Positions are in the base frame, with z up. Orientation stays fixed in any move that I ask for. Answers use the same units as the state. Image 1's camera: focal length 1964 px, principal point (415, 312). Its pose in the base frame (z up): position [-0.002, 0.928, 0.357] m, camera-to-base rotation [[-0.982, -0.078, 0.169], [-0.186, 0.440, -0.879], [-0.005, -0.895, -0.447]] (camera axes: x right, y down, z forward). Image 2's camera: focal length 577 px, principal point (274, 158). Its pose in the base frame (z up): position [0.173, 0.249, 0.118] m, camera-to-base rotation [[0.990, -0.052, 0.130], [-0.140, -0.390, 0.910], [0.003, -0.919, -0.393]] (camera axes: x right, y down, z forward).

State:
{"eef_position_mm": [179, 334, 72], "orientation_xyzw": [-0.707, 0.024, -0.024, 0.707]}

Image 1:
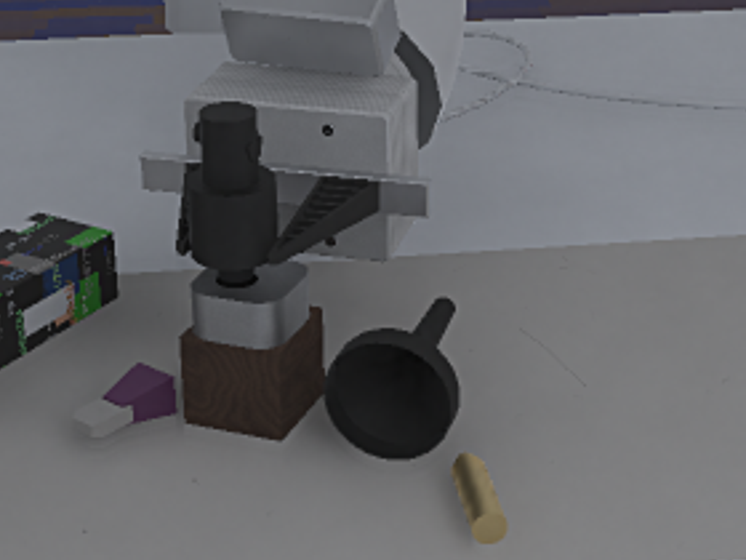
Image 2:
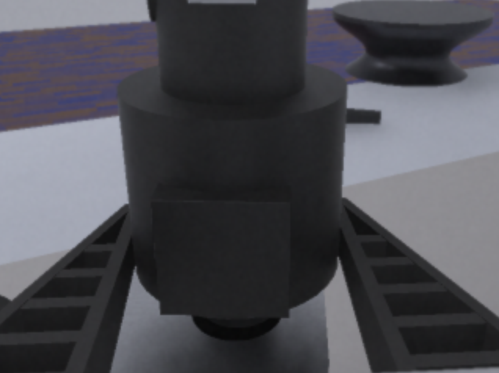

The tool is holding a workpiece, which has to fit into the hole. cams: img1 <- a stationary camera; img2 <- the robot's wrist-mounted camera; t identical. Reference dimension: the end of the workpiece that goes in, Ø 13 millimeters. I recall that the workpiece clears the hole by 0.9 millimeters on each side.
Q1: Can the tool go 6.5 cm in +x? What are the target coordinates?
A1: [244, 334, 72]
